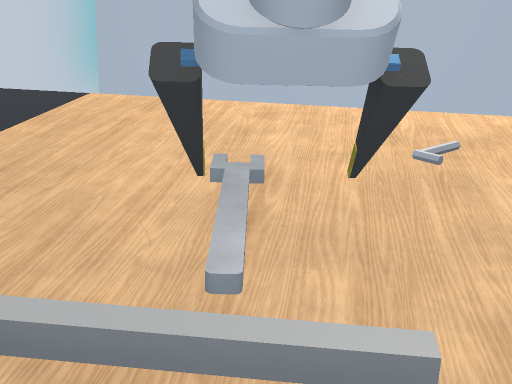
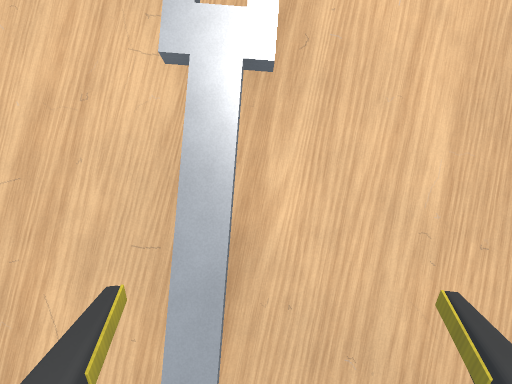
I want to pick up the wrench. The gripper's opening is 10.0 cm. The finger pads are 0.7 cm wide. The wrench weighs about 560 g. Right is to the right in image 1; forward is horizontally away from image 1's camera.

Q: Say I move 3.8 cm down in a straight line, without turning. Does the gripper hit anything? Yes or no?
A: Yes
